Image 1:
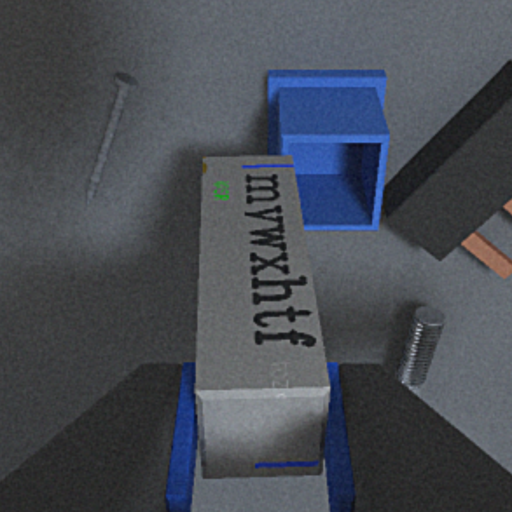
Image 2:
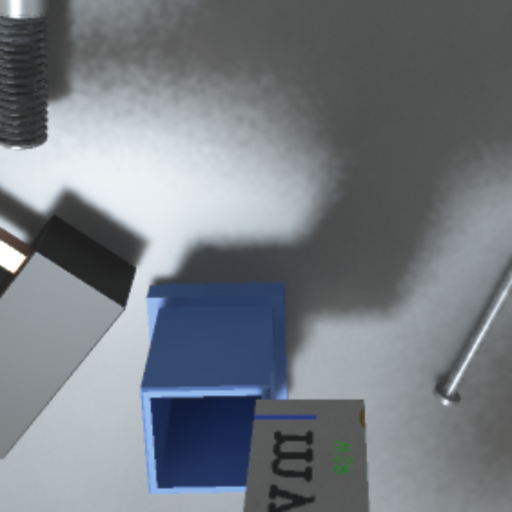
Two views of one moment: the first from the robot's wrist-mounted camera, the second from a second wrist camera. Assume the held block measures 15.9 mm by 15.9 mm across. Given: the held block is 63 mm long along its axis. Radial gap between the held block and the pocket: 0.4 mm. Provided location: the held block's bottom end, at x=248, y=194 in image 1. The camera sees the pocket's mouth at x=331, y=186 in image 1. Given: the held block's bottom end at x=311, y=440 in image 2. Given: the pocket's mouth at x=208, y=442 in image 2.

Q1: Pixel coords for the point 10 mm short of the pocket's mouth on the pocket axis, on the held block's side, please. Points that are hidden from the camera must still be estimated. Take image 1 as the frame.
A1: x=335, y=212

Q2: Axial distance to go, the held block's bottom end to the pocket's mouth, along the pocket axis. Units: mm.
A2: 1.4 mm

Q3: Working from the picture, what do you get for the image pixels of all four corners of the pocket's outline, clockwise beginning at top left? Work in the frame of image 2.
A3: x=149, y=397, x=261, y=395, x=264, y=485, x=157, y=488

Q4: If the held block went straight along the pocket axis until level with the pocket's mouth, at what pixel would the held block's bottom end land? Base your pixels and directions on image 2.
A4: x=310, y=434

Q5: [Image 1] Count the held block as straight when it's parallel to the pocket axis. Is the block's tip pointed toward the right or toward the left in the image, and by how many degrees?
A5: Toward the left, 2°

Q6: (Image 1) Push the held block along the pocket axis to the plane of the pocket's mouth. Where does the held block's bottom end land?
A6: x=248, y=191

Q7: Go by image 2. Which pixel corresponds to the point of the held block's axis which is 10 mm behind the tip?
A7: x=309, y=488

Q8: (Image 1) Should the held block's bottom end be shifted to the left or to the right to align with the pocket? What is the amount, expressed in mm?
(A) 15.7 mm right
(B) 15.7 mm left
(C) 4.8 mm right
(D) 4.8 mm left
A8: A

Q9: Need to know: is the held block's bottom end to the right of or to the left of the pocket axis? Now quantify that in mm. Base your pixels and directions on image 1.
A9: Left, 15.7 mm

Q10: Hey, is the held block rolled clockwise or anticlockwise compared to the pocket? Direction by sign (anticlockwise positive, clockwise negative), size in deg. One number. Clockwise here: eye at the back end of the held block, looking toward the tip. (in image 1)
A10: 0

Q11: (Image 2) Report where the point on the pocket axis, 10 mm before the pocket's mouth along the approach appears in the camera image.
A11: x=202, y=489

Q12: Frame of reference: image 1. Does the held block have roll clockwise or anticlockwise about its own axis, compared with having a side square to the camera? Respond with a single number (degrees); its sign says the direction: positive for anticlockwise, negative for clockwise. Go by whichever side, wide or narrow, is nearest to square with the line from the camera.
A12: -3

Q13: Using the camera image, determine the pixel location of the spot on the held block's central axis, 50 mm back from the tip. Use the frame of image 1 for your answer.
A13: x=258, y=372

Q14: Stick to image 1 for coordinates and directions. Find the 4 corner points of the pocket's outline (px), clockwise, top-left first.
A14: x=288, y=143, x=381, y=143, x=371, y=225, x=286, y=225

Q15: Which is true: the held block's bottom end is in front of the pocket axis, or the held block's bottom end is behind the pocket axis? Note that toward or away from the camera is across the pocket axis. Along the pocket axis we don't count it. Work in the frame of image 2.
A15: In front

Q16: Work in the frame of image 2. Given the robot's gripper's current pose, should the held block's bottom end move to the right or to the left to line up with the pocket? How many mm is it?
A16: Left, 15.5 mm

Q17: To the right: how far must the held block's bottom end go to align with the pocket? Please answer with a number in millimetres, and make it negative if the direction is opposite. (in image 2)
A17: -15.5
